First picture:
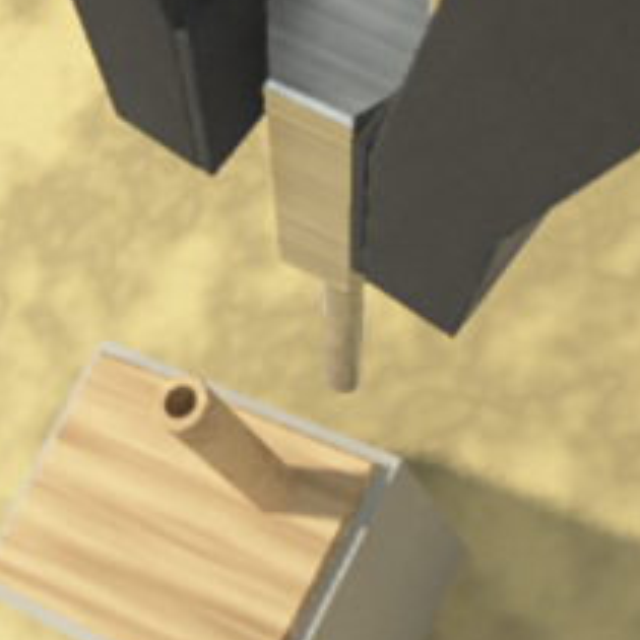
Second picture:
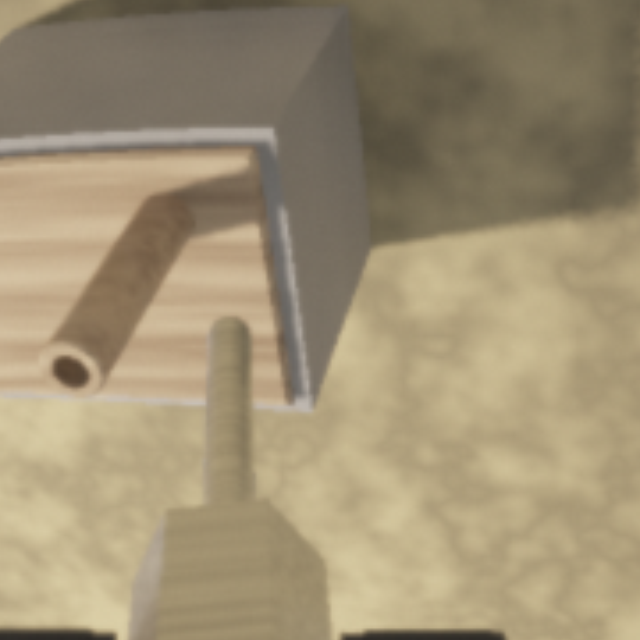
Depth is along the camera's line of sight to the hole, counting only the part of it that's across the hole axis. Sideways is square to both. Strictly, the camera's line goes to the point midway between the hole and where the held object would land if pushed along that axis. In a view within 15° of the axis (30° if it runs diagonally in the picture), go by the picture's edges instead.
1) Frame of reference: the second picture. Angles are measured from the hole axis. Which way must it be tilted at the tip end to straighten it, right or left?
right

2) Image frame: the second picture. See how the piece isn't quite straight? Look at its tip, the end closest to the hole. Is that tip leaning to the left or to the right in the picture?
Left

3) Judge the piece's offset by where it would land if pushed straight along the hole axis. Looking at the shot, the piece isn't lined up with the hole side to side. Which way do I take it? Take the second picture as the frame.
Left

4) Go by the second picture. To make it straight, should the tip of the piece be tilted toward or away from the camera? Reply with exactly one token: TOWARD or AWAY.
TOWARD

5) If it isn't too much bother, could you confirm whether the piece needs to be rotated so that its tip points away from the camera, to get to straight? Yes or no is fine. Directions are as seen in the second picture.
No

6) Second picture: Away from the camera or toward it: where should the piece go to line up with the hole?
Away from it
